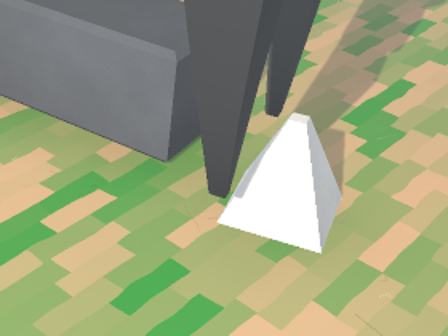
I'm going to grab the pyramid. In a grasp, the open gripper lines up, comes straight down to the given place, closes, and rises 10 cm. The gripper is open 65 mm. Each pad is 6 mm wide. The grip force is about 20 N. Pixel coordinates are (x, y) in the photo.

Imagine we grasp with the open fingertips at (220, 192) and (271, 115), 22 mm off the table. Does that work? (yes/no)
no
